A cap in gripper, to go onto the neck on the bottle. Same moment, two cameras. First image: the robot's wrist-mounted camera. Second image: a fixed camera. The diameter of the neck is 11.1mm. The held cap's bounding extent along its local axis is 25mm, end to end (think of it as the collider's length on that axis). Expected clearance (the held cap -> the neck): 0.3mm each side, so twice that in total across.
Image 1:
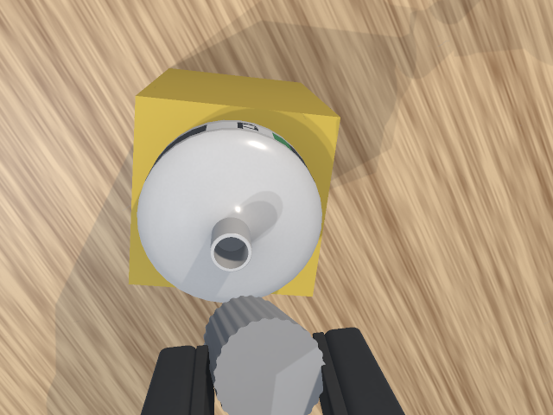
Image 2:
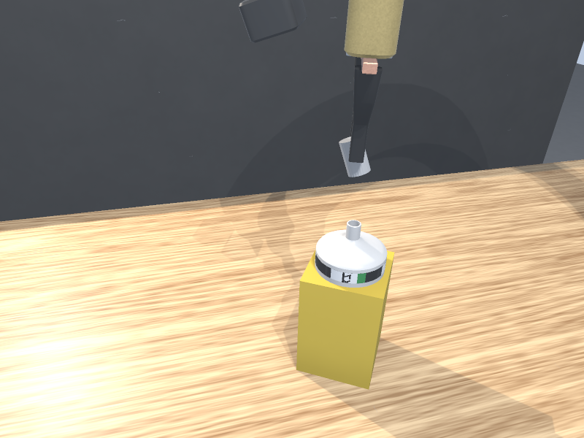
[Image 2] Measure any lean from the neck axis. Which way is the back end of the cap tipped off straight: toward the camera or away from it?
The back end is tipped away from the camera.
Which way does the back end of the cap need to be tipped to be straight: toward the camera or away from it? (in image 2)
The back end needs to be tipped toward the camera.
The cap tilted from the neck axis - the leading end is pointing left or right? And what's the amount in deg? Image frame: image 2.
21° right
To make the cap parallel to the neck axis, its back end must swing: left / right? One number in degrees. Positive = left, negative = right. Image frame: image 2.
-21
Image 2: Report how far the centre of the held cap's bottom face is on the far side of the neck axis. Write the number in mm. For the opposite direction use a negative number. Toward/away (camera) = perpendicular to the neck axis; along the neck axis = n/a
3
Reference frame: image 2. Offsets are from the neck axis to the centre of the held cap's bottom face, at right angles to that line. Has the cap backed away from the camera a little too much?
Yes
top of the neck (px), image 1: (231, 253)
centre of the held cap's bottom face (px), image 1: (246, 338)
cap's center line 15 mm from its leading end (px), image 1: (259, 357)
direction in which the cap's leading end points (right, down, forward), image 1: [-0.18, 0.04, 0.98]
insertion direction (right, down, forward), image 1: [-0.08, -0.32, 0.94]
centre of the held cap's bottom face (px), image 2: (359, 172)
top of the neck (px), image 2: (354, 223)
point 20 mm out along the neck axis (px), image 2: (356, 200)
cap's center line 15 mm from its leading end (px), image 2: (354, 153)
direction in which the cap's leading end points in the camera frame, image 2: [0.31, 0.89, 0.33]
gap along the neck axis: 41 mm
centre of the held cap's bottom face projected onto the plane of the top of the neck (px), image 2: (354, 221)
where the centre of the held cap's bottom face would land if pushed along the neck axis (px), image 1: (241, 251)
